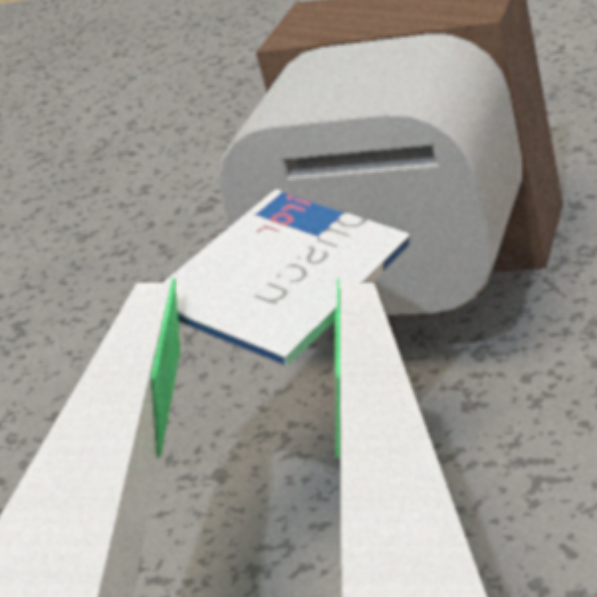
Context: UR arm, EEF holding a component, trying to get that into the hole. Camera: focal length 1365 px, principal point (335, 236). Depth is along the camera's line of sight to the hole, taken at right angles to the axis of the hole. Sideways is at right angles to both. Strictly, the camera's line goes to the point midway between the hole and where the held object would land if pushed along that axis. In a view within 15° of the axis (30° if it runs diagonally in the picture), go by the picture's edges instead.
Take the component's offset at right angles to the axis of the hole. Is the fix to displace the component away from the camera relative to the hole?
No
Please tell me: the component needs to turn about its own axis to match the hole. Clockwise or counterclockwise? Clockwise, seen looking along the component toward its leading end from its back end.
Counterclockwise
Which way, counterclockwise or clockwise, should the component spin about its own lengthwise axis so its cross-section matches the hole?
Counterclockwise
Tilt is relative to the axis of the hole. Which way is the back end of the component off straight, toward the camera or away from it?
Away from the camera, by 11°.
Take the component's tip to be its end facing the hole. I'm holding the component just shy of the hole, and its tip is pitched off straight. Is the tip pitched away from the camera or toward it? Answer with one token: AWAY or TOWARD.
TOWARD
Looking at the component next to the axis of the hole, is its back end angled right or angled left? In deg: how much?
14° left
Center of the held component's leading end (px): (341, 216)
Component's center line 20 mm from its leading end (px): (264, 285)
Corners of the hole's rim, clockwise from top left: (282, 160), (432, 146), (435, 164), (287, 177)
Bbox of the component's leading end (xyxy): [276, 189, 409, 245]
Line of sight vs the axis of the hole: 32°
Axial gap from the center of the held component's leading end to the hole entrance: 12.6 mm
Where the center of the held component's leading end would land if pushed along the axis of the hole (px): (362, 177)
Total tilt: 18°
